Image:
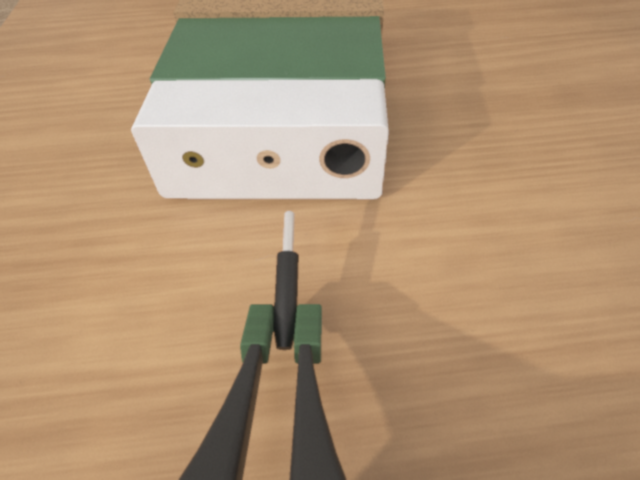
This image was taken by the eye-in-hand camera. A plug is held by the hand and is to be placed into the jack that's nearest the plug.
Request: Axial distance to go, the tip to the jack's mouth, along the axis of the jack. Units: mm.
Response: 30.6 mm

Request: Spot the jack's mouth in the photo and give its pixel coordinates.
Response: (268, 159)

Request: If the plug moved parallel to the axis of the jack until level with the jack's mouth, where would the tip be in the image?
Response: (294, 160)

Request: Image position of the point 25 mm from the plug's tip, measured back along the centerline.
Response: (287, 272)

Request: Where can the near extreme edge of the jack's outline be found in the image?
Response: (268, 155)

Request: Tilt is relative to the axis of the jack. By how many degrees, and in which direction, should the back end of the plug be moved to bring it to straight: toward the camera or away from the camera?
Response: 12°, toward the camera

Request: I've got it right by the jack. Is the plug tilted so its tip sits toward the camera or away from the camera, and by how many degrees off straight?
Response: Tip toward the camera, 12°

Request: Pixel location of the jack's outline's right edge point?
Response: (274, 160)

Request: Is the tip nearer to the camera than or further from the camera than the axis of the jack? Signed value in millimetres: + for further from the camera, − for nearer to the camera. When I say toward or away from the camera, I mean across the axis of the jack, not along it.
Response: -2.0

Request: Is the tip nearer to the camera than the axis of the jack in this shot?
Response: Yes

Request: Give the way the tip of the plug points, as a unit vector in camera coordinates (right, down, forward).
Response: [0.00, -0.90, 0.44]

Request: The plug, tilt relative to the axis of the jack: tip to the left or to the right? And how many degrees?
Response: 3° left

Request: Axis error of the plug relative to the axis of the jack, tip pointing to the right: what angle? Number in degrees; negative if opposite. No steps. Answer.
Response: -3

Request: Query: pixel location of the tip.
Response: (289, 212)

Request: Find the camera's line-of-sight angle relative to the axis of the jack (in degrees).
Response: 42
